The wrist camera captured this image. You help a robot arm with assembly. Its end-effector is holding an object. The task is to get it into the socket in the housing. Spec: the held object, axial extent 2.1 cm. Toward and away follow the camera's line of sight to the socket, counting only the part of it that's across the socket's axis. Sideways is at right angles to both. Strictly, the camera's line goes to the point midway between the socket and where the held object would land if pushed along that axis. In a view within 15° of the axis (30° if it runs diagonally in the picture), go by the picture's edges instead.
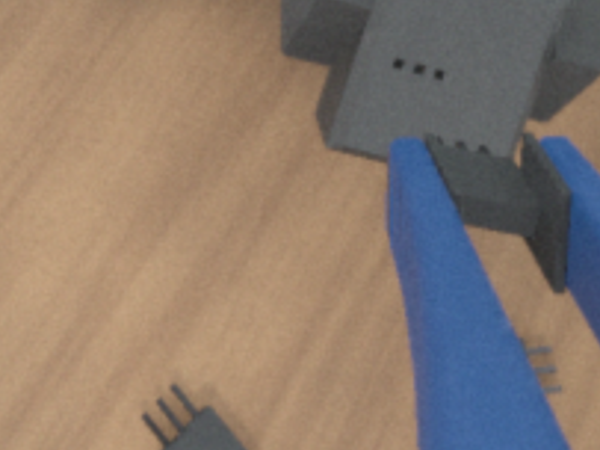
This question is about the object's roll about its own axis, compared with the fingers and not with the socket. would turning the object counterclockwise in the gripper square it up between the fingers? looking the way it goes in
yes

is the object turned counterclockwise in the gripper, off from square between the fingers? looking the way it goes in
no

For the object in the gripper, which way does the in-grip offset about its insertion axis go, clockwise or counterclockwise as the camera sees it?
clockwise

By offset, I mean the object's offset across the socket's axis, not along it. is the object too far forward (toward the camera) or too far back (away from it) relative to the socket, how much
too far back, 1.5 mm

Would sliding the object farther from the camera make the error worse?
Yes
